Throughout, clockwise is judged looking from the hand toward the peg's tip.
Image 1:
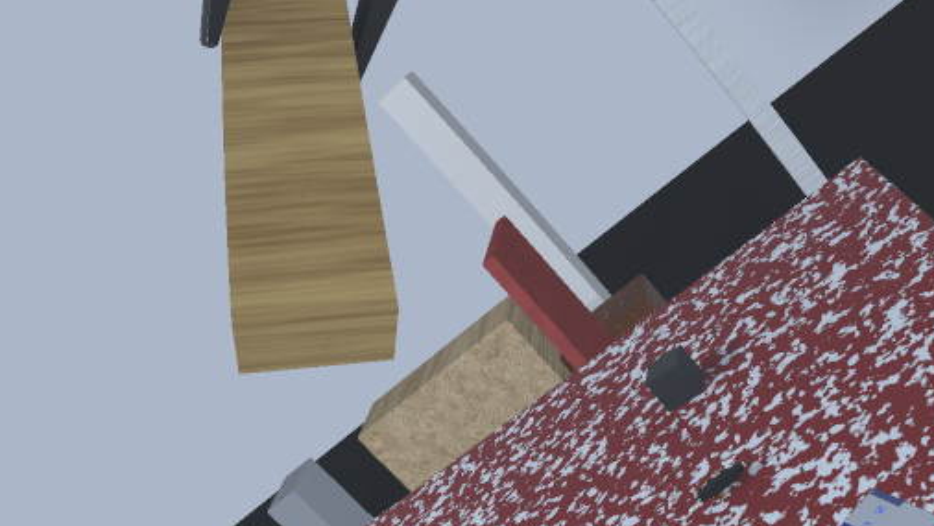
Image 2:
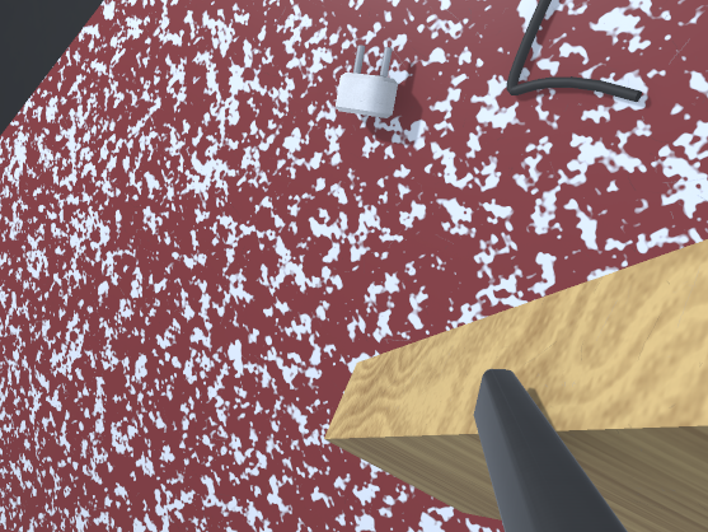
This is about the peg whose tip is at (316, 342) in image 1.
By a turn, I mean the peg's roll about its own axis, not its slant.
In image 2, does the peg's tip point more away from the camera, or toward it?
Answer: Away

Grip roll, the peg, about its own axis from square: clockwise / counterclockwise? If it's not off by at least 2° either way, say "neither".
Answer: Clockwise

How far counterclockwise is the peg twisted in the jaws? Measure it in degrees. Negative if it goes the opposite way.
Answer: -27
